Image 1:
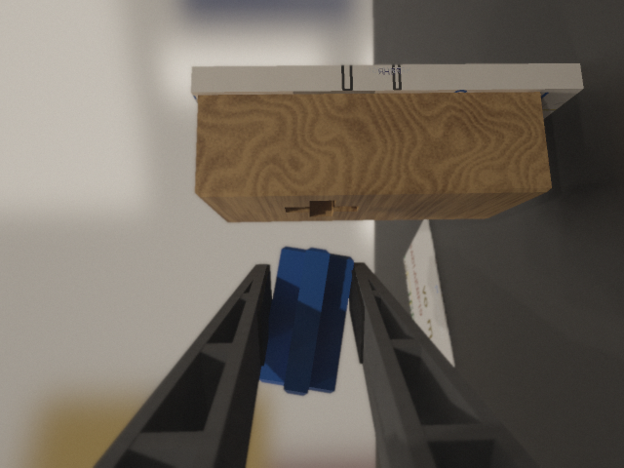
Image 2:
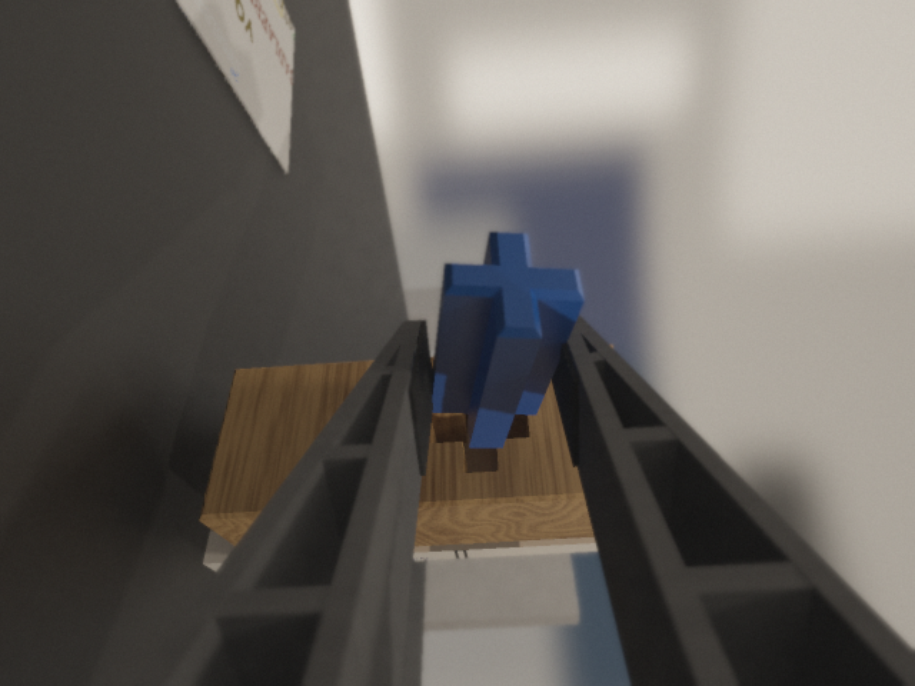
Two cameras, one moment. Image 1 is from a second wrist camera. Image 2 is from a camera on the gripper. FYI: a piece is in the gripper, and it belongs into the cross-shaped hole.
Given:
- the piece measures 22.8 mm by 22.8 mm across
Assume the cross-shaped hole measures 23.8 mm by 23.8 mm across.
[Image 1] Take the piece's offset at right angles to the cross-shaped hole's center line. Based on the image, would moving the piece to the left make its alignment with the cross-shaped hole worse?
Yes
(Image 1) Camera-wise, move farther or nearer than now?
Farther
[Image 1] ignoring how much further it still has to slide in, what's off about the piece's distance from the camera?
it's too close
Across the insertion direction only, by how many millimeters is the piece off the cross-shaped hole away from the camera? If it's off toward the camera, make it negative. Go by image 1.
-1.7 mm
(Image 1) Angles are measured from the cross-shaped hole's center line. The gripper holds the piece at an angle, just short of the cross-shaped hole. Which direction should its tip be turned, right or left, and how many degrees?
Left, 10 degrees
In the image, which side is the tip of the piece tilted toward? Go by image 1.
Right
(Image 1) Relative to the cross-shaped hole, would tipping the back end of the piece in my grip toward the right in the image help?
Yes
